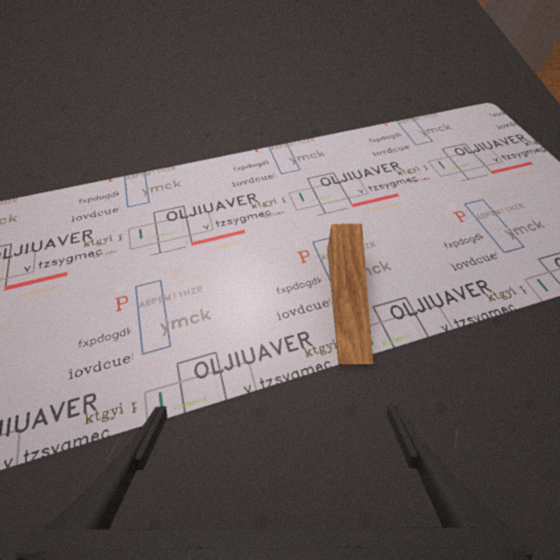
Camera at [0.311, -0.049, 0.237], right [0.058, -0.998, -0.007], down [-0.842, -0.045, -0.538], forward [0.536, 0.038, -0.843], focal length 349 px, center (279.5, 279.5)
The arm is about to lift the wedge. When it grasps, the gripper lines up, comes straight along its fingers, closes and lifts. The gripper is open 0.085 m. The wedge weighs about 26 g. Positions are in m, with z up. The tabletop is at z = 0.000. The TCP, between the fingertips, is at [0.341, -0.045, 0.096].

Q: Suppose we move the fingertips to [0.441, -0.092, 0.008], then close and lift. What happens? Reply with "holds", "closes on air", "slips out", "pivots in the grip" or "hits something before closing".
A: holds
